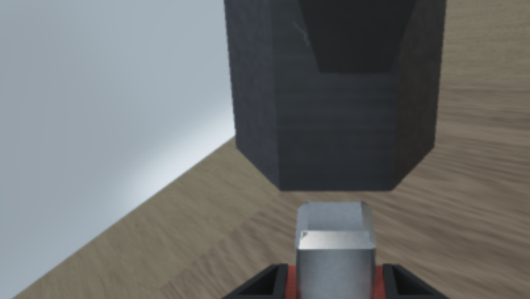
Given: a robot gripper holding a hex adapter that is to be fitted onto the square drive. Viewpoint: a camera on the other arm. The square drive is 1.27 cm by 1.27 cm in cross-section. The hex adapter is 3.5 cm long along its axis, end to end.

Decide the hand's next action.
It's lined up and straight, so slide it straight on.
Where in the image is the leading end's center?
(335, 149)
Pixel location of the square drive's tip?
(335, 216)
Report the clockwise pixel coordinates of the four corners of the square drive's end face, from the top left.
(304, 199), (365, 199), (369, 234), (301, 234)
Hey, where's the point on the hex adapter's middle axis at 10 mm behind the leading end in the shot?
(335, 87)
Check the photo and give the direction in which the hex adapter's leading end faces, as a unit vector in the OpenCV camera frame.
[0.00, 0.88, 0.47]
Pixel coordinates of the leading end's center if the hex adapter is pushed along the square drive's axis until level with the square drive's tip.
(335, 216)
